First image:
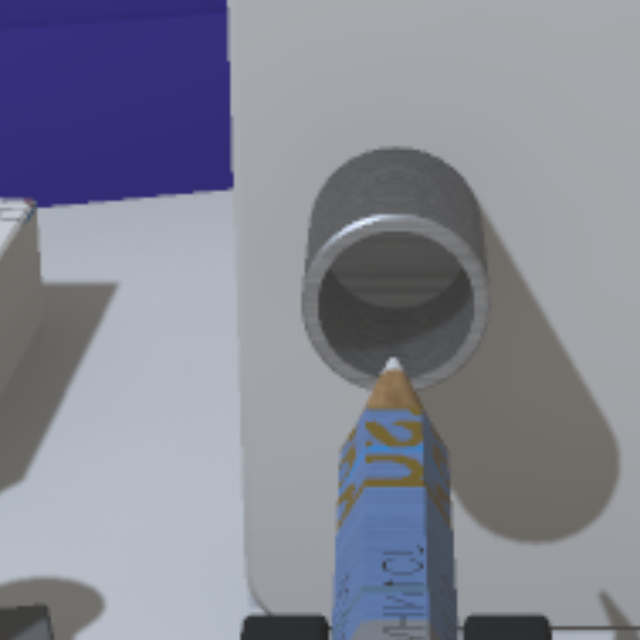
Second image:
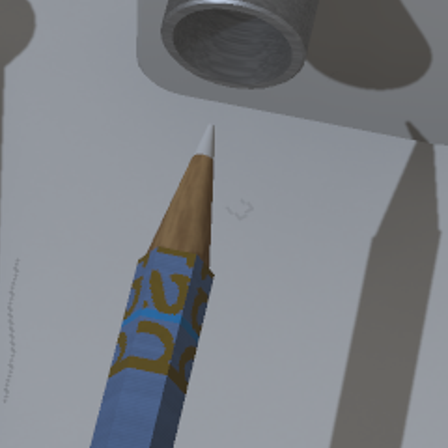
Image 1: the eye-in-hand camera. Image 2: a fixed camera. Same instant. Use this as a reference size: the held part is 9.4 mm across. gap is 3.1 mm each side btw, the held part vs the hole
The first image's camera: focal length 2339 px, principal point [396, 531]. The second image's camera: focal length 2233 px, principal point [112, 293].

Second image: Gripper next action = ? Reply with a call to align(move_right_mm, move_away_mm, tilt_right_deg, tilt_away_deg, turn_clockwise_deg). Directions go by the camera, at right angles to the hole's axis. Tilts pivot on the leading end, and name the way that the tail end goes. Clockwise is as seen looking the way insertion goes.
align(0.1, -1.4, 0, 0, 0)
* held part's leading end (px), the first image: [393, 362]
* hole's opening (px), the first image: [396, 306]
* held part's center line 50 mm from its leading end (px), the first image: [395, 606]
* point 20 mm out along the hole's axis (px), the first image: [396, 382]
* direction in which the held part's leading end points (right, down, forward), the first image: [0.00, -0.43, 0.90]
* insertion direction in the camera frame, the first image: [0.00, -0.43, 0.90]
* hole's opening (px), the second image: [232, 46]
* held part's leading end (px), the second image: [211, 126]
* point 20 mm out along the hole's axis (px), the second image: [199, 177]
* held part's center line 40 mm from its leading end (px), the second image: [141, 407]
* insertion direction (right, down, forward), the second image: [0.23, -0.85, 0.47]
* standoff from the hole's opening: 11 mm
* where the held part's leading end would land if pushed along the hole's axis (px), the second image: [229, 52]
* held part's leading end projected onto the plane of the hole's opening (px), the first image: [393, 319]
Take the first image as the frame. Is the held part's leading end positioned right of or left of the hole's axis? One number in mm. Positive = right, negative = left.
0
